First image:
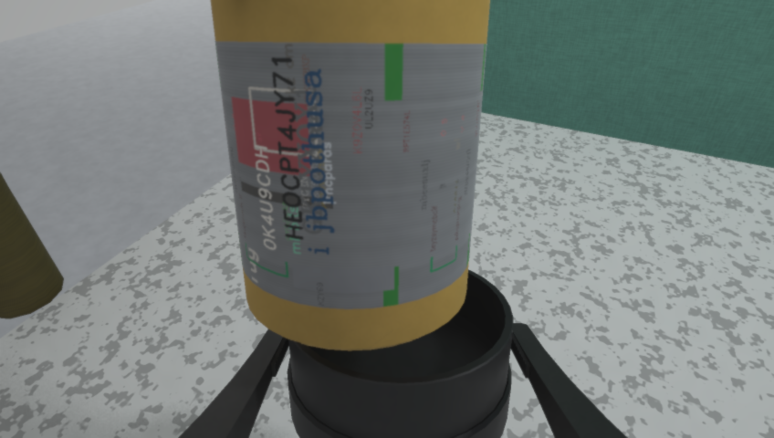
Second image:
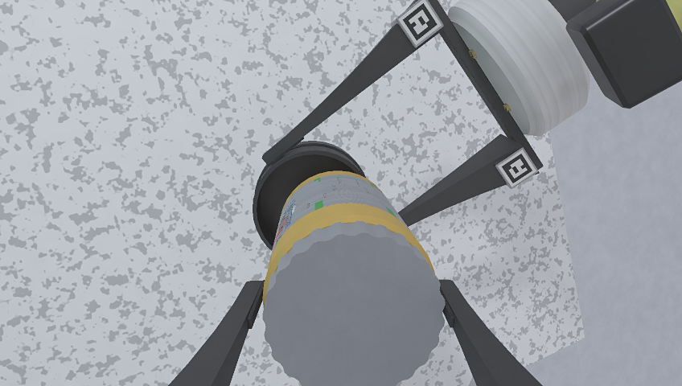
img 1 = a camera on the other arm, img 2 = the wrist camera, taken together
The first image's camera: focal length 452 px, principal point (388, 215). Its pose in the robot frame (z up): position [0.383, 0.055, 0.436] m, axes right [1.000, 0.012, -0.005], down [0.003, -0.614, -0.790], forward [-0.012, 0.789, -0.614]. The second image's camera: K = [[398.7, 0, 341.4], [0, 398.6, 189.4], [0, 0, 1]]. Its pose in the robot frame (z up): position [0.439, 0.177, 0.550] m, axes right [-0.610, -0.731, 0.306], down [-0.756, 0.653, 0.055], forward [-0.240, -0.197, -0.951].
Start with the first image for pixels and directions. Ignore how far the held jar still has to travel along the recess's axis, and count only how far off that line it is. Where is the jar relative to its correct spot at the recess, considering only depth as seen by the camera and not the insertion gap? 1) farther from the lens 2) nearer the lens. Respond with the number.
2
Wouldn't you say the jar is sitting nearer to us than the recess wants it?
Yes
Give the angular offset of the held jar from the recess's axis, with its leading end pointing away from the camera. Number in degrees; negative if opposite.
-1
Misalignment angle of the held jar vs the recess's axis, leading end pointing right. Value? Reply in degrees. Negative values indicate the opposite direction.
-1
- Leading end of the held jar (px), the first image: (358, 286)
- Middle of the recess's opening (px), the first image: (399, 304)
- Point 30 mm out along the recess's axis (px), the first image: (400, 217)
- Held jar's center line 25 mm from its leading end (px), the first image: (356, 207)
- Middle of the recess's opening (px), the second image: (313, 210)
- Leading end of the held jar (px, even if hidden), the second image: (336, 225)
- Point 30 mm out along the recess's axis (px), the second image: (315, 227)
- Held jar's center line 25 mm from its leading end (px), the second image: (339, 241)
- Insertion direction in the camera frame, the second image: [-0.09, -0.23, 0.97]
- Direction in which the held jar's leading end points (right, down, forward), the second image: [-0.08, -0.23, 0.97]
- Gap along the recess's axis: 10 mm
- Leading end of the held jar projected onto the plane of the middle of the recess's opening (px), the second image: (335, 219)
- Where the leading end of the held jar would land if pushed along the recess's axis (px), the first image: (358, 315)
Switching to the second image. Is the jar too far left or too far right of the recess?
right
